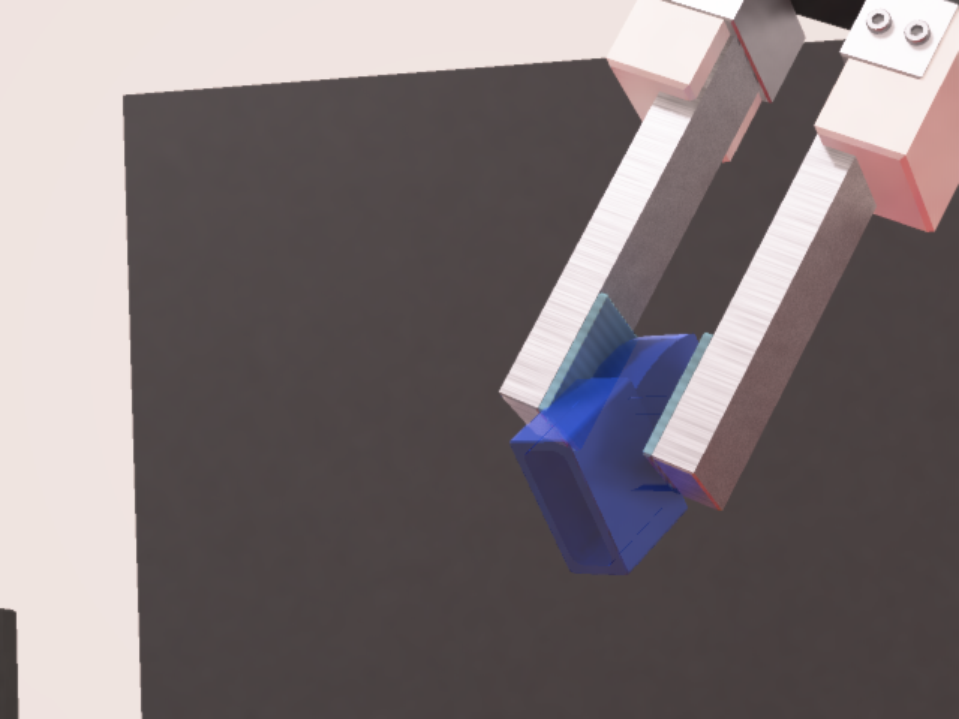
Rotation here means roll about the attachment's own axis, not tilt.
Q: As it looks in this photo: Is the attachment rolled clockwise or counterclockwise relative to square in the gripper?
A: counterclockwise
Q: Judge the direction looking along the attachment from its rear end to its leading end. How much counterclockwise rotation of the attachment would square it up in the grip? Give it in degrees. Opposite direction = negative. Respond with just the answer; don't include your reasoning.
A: 26
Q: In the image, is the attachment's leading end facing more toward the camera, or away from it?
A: toward
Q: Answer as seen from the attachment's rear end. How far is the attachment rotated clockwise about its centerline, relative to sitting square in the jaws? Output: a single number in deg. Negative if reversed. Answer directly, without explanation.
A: 26
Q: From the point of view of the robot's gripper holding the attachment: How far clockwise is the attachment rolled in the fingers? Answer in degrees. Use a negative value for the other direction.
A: 26
